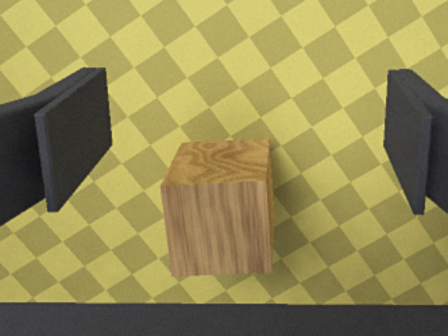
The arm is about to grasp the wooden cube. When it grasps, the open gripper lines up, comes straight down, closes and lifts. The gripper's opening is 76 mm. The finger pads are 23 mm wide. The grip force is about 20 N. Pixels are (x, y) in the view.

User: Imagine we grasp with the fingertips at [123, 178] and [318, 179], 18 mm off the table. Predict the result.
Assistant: It's held firmly, and lifts cleanly.
